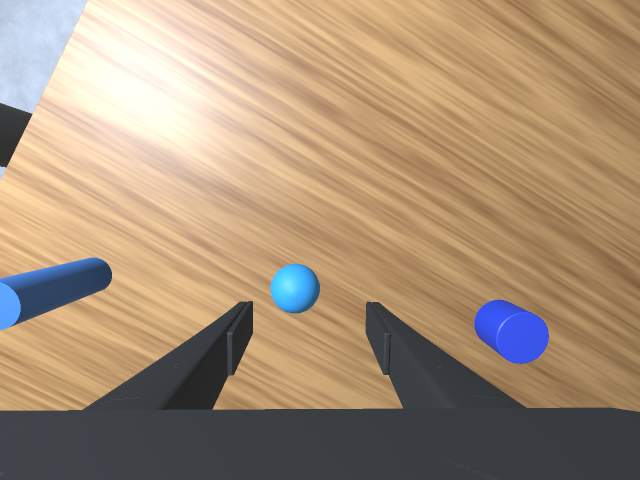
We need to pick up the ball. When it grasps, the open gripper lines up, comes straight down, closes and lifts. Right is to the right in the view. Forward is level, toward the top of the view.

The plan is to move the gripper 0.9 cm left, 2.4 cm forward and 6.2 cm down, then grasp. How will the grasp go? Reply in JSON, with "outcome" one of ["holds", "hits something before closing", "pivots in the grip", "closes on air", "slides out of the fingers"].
{"outcome": "closes on air"}
